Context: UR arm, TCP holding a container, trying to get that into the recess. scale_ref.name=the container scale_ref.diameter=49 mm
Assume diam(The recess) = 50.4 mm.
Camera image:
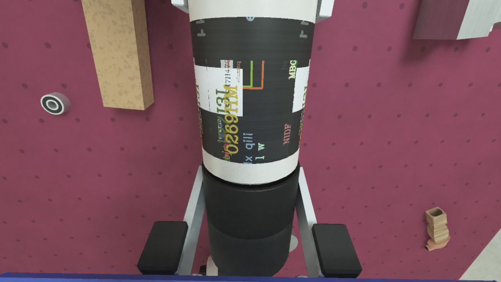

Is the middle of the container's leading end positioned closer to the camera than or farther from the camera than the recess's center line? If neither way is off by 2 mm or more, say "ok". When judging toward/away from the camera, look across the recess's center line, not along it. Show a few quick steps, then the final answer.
Leading end at (250, 159), recess at (250, 160)
Gap along the axis ≈ 3.3 mm
Pushed straight in, it lands at (250, 164)
Its miss has a component of 4.1 px closer to the camera
Scale that way ≈ 0.93 px/mm
Offset = 4.1 / 0.93 = 4.4 mm
Final answer: closer
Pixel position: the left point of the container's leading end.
(208, 158)
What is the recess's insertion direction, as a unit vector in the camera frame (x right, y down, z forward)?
[-0.01, 0.91, 0.41]
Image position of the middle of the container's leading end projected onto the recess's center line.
(250, 155)
